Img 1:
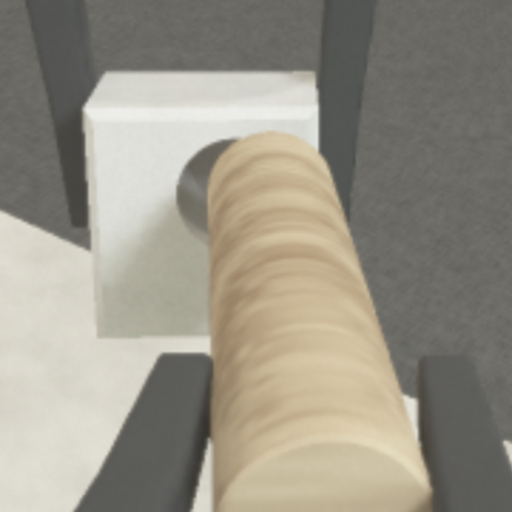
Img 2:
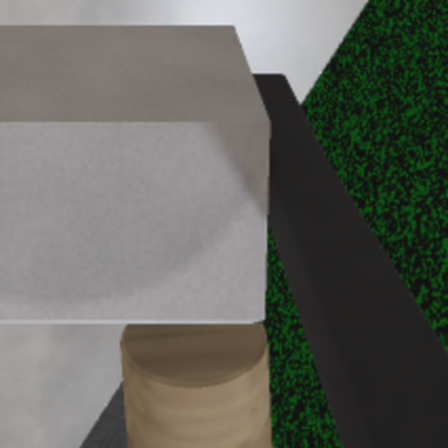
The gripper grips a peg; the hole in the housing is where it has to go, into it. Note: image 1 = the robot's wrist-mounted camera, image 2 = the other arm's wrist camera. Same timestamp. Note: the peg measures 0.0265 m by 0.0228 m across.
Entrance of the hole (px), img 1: (237, 196)
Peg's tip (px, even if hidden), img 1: (270, 190)
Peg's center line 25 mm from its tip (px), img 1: (278, 239)
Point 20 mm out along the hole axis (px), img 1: (232, 233)
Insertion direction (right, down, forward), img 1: [-0.04, -0.28, 0.96]
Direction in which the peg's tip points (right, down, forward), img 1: [-0.11, -0.29, 0.95]
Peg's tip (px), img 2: (193, 334)
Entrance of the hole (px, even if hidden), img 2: (150, 266)
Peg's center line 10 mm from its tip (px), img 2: (196, 392)
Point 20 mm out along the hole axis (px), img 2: (150, 380)
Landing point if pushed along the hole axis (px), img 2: (193, 281)
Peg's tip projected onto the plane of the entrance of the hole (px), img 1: (270, 174)

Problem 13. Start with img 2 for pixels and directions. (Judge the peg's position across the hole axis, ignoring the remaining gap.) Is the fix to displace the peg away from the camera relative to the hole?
Yes

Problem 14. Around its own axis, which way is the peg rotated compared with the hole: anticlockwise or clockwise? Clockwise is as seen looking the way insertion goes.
Clockwise

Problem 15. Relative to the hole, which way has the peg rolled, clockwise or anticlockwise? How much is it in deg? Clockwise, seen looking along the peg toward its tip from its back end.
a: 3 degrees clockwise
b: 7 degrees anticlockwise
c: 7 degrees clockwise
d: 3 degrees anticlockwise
a

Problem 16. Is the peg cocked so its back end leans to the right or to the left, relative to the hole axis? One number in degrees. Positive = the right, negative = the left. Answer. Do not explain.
4
